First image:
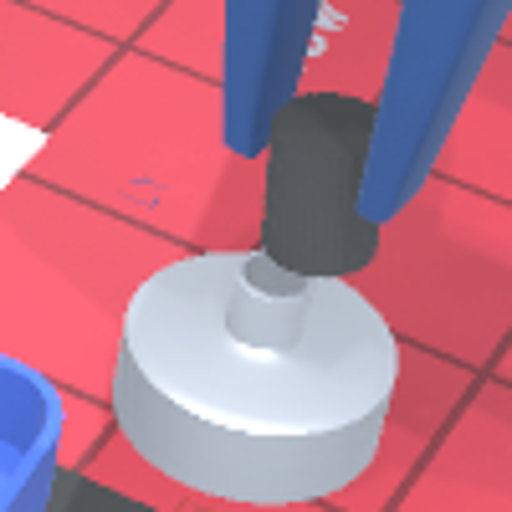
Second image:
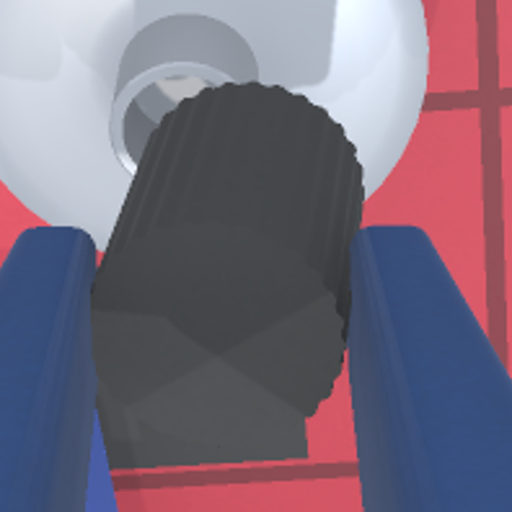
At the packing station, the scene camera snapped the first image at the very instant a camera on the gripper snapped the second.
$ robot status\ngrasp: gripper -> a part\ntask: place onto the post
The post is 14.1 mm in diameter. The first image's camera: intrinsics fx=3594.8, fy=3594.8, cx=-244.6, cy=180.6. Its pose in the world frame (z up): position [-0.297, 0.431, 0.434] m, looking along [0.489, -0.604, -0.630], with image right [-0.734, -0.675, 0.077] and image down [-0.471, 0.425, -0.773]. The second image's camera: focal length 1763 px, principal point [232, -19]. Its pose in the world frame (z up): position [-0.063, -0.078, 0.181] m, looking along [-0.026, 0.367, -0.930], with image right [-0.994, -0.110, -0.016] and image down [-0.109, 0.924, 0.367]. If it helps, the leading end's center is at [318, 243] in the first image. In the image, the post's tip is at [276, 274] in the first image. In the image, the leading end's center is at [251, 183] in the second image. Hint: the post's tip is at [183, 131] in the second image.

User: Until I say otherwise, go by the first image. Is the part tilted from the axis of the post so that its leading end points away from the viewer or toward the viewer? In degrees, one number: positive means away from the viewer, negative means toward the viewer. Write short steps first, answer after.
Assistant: Leading end at [318, 243]
20 mm back along its center line: [328, 148]
If it were straight, that would be at [339, 153]
The difference has a component of 3.2 px away from the viewer
At about 3.57 px/mm, that's 3.2 / 3.57 = 0.9 mm
Its tail end leans asin(0.9 / 20) = 3° that way, so its leading end points toward the viewer
Answer: -3
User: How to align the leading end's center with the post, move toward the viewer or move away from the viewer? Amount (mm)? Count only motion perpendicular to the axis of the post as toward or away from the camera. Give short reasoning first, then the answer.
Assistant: The first image: leading end at [318, 243], post at [276, 274]
The second image: leading end at [251, 183], post at [183, 131]
Let g be the gap along the axis, d the offset away from the first image's camera, and s the offset to the right in the first image
s ≈ 6.0 mm
In the first image it looks 6.7 mm out along the axis: 0.78 g + 0.63 d = 6.7
In the second image it looks 4.0 mm out along the axis: 0.45 g - 0.8 d - 0.4 s = 4.0
Solving: g = 10.3 mm, d = -2.2 mm
Answer: 2.2 mm away
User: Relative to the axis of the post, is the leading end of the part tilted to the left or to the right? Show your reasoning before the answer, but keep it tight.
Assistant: Leading end at [318, 243]
20 mm back along its center line: [328, 148]
If it were straight, that would be at [339, 153]
The difference has a component of 12.1 px to the left
At about 5.98 px/mm, that's 12.1 / 5.98 = 2.0 mm
Its tail end leans asin(2.0 / 20) = 6° that way, so its leading end points to the right
Answer: right
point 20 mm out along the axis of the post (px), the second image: [173, 238]
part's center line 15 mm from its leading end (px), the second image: [230, 270]
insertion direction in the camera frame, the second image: [0.02, -0.37, 0.93]
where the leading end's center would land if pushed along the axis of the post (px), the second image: [252, 130]
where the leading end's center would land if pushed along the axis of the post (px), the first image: [308, 289]
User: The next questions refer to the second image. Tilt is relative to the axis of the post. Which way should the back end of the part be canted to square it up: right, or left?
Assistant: It should be canted right.
